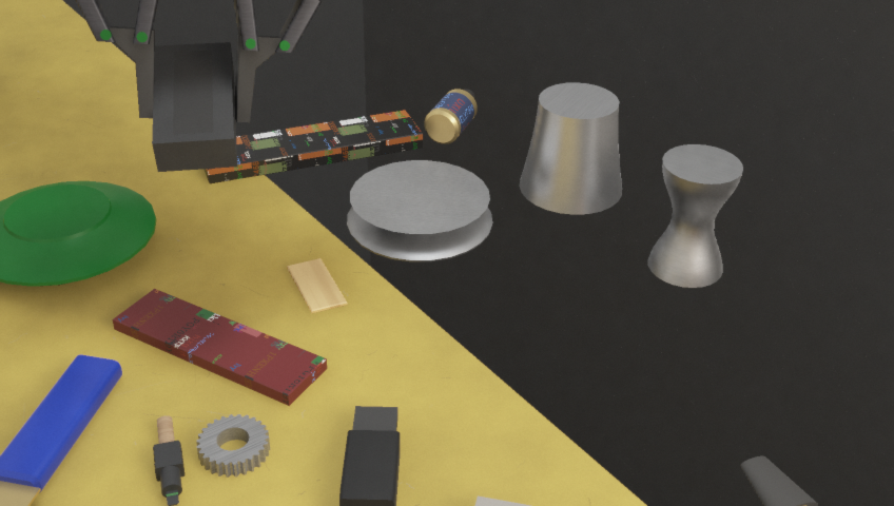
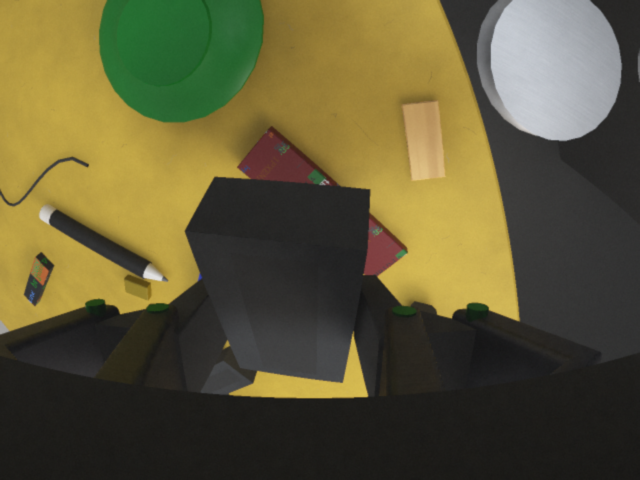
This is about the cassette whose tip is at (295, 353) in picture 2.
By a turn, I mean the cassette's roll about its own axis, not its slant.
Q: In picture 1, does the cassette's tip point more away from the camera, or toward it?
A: Toward

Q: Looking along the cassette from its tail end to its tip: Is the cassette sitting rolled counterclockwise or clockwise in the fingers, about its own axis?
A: Clockwise

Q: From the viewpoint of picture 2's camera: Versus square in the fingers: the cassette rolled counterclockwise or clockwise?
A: Clockwise
